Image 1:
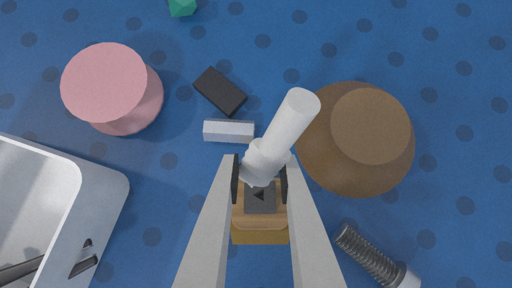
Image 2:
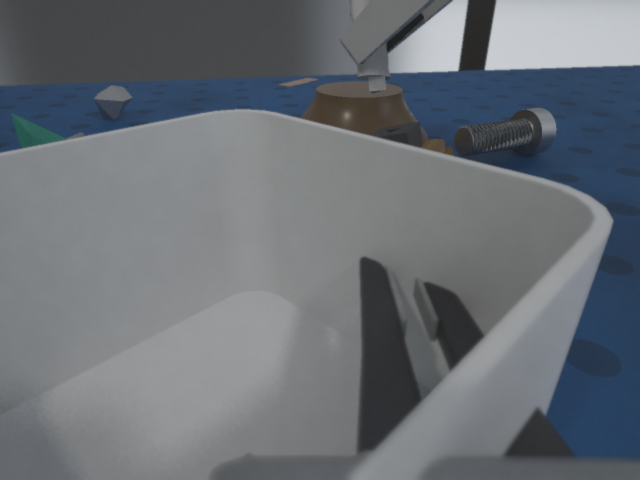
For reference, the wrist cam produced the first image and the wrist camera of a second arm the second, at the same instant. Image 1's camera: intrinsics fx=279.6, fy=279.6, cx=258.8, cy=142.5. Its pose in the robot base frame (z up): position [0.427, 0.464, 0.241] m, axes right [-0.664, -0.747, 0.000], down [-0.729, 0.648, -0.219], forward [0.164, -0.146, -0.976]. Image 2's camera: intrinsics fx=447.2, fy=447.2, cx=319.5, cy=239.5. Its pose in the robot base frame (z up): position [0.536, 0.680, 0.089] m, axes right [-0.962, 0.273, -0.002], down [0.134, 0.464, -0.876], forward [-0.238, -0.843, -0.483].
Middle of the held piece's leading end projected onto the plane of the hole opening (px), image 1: (250, 191)
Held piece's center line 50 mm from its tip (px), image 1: (271, 149)
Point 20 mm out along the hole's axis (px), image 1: (260, 185)
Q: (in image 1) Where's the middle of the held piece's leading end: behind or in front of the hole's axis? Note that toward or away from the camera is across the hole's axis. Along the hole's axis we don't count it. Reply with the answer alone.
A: Behind
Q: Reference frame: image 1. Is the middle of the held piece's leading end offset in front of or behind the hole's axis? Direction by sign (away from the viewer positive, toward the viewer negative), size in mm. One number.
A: 3.0
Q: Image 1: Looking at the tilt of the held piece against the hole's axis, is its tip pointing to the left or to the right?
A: Left
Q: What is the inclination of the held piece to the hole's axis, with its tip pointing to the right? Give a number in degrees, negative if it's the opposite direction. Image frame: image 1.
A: -15
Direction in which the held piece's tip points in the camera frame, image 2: [0.13, 0.98, 0.14]
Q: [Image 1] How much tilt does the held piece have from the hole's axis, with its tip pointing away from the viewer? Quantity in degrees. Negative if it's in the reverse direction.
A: 0
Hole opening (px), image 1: (259, 194)
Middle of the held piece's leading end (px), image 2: (376, 91)
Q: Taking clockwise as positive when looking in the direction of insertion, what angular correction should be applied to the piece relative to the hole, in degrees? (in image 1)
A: -15°
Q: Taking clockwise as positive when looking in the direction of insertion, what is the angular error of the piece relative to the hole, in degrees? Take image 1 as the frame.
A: 15°
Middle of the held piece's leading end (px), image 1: (249, 181)
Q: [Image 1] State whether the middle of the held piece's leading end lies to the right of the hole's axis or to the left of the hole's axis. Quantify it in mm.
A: Left, 6.9 mm
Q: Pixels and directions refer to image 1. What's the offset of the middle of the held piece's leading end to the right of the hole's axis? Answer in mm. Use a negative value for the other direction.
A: -6.9
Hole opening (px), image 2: (392, 130)
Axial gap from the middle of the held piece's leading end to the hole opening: 22.2 mm
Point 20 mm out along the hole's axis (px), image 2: (386, 92)
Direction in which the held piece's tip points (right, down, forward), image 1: [-0.26, 0.47, 0.84]
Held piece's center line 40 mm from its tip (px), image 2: (367, 10)
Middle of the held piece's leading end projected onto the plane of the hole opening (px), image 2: (384, 134)
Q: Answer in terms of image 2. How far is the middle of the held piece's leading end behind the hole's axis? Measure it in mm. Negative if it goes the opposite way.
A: -5.6
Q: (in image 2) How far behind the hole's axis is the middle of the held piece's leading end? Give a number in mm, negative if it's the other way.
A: -5.6
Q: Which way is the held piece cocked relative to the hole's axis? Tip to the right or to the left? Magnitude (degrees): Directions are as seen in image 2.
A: Left, 5°
